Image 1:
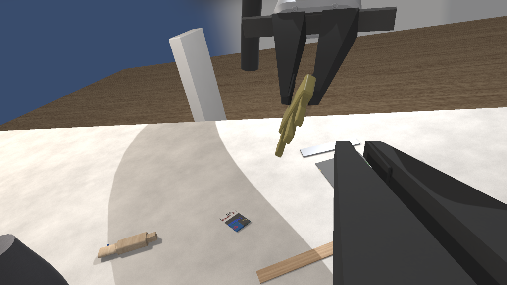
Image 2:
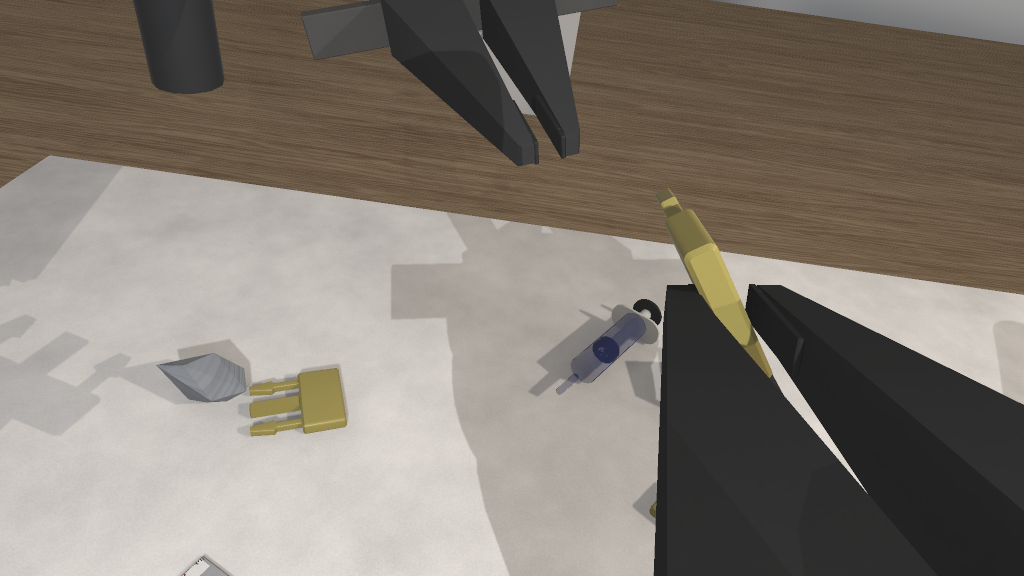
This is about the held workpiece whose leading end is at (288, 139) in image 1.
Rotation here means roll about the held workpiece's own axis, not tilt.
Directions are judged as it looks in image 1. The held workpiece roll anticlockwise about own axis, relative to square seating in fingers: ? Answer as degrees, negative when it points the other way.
-29
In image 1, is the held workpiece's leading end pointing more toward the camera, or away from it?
toward
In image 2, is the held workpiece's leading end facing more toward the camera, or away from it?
away
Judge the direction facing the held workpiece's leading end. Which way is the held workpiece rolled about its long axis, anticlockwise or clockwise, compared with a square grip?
clockwise
